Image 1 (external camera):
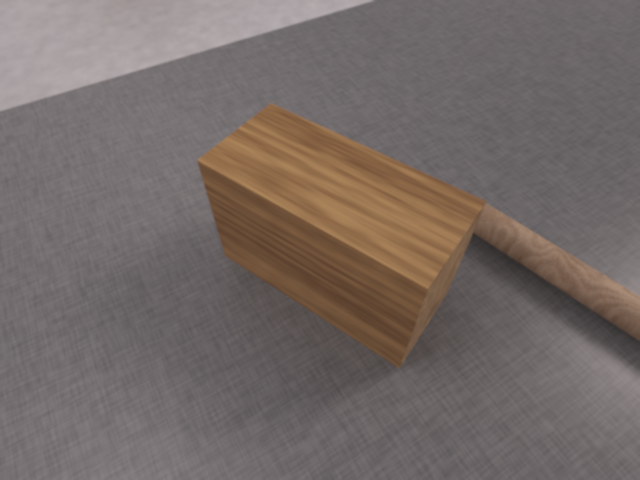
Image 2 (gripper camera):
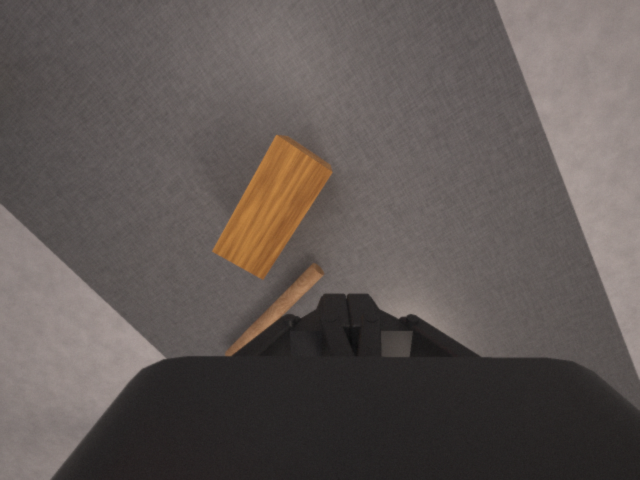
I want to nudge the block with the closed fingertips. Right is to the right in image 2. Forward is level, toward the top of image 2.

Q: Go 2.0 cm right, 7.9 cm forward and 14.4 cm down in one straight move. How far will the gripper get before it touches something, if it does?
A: All the way
